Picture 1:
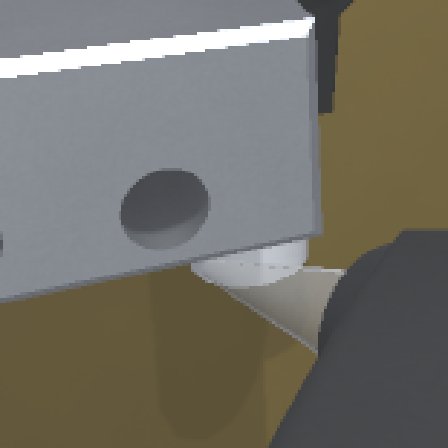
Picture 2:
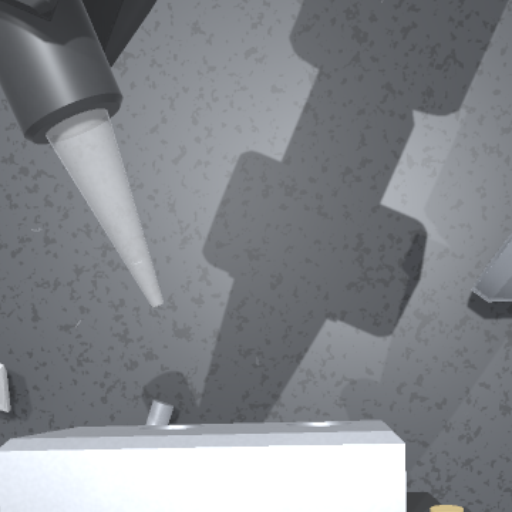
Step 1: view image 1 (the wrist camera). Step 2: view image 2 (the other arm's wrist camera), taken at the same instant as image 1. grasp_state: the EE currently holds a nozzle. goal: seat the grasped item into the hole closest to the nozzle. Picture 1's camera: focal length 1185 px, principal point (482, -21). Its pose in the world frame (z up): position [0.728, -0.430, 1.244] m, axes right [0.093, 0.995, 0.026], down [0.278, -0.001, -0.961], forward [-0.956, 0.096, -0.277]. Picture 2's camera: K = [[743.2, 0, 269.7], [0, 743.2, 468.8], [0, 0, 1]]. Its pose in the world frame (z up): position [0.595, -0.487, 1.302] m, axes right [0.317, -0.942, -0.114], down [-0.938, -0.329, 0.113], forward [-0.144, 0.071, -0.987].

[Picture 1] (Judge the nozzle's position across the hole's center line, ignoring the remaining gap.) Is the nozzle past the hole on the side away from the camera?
No

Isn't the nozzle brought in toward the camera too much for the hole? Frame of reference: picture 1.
Yes

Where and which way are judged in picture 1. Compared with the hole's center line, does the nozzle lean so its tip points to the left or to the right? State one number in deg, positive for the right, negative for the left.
-23

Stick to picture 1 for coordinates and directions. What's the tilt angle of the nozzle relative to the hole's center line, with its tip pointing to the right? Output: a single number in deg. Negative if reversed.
-23

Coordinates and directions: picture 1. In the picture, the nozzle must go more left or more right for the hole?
More left

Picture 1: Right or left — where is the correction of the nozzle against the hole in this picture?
Left

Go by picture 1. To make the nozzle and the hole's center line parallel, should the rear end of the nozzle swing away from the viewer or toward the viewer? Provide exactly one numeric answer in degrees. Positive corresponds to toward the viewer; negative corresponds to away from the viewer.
-4

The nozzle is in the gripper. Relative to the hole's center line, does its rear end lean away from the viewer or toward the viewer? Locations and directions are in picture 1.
Toward
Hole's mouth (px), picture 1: (165, 209)
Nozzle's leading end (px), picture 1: (210, 269)
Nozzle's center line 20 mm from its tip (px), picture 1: (309, 303)
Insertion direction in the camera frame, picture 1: [-0.43, -0.26, 0.87]
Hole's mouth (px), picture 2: (172, 427)
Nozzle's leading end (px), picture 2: (158, 305)
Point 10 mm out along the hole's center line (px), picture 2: (170, 372)
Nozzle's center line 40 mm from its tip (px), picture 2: (55, 75)
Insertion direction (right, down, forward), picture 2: [0.03, 0.99, 0.12]
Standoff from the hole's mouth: 22 mm
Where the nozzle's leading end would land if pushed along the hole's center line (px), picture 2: (163, 428)
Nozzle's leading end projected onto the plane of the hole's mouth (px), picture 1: (173, 194)

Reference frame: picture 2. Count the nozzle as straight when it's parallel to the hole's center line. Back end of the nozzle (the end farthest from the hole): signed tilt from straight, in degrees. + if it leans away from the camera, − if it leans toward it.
-7°

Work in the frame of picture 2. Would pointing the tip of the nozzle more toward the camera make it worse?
No

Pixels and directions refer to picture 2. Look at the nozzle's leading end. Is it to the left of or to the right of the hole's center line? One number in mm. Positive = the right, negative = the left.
-2
